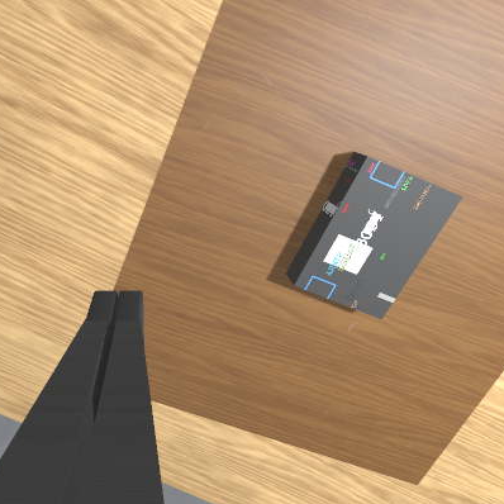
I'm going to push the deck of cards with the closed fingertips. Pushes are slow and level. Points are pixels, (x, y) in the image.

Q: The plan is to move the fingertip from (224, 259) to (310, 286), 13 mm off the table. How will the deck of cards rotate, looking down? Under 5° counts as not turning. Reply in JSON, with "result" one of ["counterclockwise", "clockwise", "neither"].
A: {"result": "counterclockwise"}

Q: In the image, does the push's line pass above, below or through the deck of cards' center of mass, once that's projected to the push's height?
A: Below it

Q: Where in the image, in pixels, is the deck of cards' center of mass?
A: (368, 237)

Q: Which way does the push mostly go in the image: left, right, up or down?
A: right
